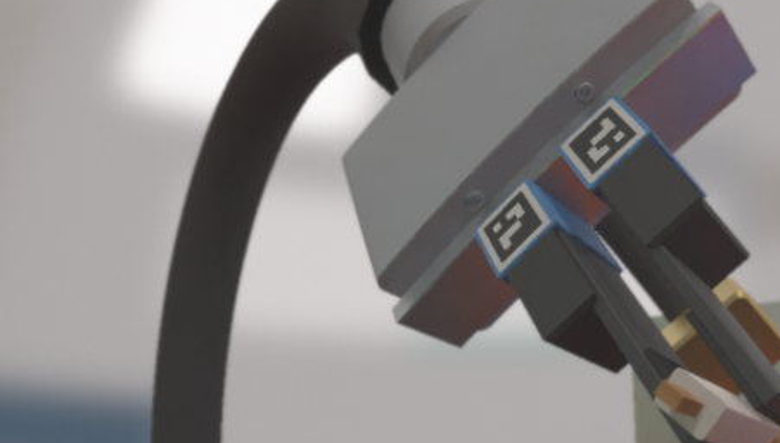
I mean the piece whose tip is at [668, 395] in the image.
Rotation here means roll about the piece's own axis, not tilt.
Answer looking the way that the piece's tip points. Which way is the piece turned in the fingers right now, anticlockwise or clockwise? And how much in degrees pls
clockwise, 15°
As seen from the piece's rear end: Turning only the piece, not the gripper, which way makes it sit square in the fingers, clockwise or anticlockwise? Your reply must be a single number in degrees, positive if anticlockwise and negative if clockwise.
15
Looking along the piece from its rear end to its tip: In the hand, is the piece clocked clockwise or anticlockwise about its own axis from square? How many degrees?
clockwise, 15°
